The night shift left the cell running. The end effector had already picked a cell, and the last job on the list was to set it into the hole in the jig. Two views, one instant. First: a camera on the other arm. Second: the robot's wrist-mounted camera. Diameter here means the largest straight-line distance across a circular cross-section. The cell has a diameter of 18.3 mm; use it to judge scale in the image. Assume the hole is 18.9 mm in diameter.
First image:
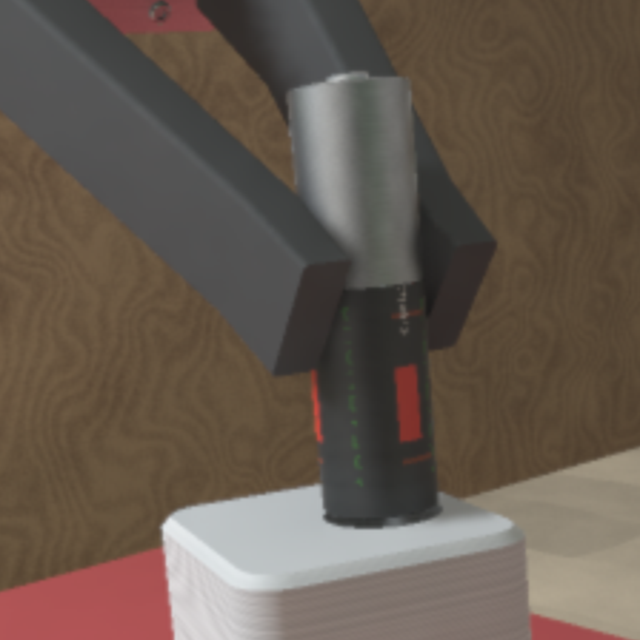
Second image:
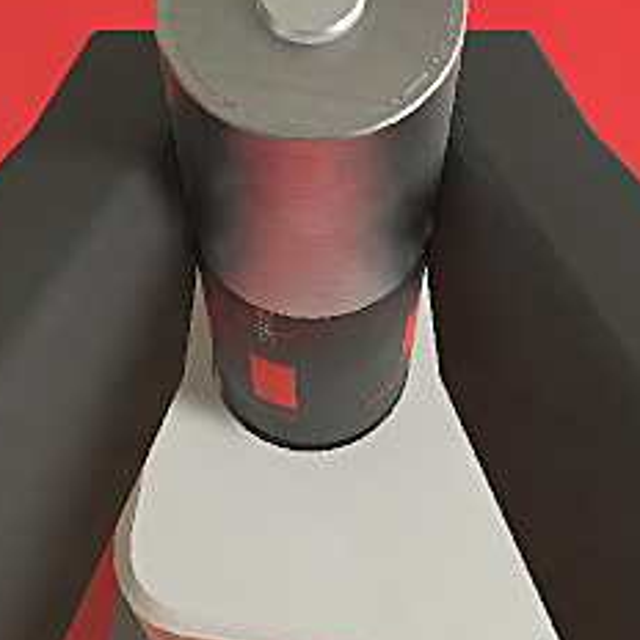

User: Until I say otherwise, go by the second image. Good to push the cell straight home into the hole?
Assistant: Yes. It's lined up and straight, so push it straight in.
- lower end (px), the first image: [381, 505]
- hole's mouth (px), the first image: [382, 512]
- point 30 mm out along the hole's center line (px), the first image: [368, 325]
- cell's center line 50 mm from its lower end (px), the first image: [356, 186]
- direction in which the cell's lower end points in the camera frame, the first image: [0.09, 0.98, 0.18]
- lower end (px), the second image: [312, 349]
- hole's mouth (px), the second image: [310, 352]
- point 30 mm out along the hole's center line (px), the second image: [309, 232]
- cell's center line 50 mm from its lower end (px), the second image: [310, 113]
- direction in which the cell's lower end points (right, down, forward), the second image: [0.00, 0.48, 0.88]
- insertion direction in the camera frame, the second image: [0.00, 0.48, 0.88]
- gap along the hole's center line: 1 mm
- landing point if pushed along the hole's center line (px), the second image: [312, 352]
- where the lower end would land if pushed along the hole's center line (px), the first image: [381, 512]
